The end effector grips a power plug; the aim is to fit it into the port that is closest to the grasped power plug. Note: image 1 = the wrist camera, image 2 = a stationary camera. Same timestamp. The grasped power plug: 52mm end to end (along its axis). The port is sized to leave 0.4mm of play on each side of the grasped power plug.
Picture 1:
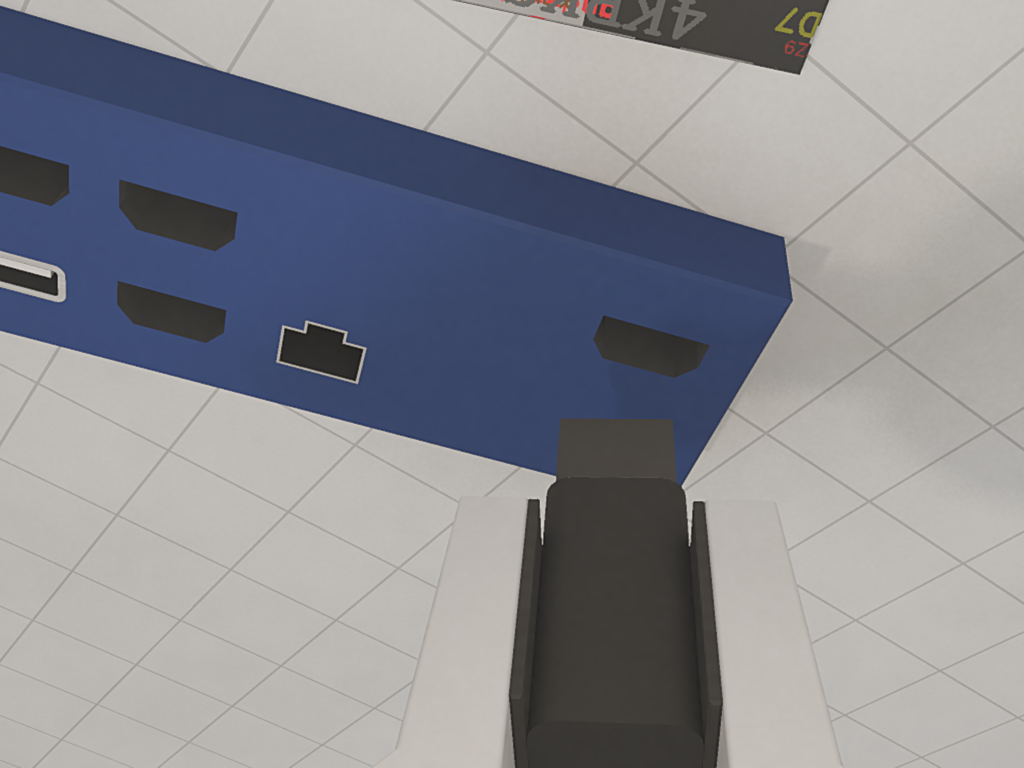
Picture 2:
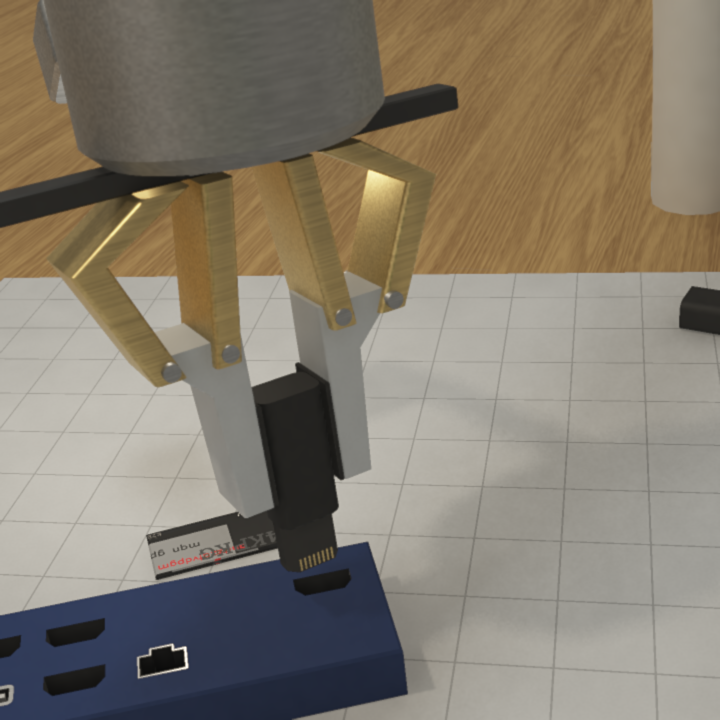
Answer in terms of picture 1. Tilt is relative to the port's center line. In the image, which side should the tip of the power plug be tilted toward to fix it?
Right
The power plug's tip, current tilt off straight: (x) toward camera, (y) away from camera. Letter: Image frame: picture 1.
y
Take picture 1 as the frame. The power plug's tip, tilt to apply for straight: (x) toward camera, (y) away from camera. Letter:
x
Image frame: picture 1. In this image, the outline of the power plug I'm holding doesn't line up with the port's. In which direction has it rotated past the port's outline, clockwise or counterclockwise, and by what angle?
Counterclockwise, 19.0°.
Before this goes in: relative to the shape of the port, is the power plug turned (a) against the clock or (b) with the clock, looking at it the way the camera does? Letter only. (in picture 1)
a
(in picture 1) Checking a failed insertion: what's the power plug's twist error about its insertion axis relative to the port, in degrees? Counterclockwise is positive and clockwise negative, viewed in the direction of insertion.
19.0°
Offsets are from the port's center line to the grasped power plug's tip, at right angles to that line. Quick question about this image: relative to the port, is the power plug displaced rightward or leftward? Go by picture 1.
It's displaced leftward.
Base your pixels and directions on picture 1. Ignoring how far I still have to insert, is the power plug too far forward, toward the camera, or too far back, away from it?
It's too far back.
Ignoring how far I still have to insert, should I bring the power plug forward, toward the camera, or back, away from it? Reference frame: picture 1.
I should bring it forward.
